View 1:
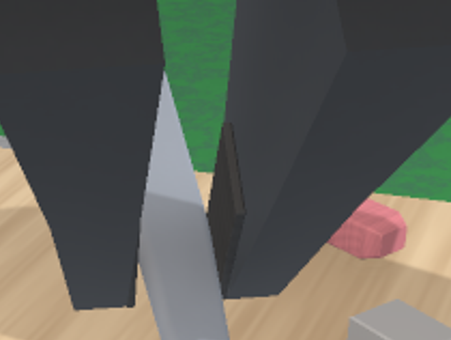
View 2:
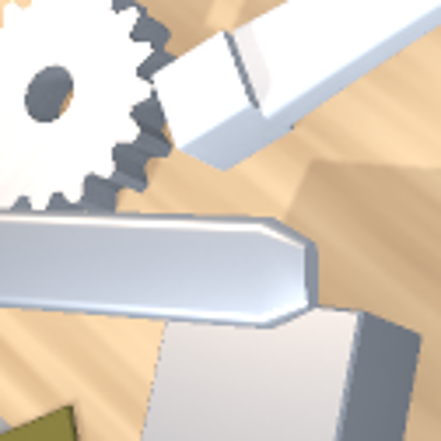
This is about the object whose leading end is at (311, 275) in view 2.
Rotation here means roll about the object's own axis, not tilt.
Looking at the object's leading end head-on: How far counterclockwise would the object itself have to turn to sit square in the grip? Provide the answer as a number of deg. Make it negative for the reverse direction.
-17

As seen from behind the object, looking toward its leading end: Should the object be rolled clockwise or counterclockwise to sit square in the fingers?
Counterclockwise
